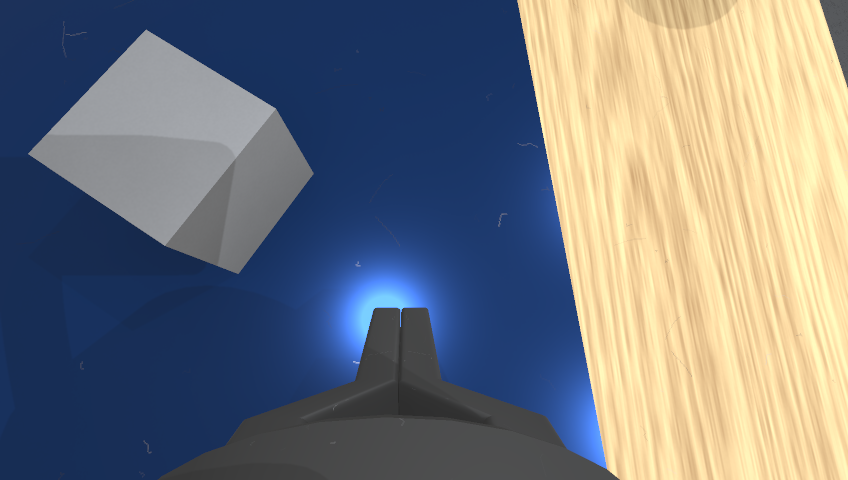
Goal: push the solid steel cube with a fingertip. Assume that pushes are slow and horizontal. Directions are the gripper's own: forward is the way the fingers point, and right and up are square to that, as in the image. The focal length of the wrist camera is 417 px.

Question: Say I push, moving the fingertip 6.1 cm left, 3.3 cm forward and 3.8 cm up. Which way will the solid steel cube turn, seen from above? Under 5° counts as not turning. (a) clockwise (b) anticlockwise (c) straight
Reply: c
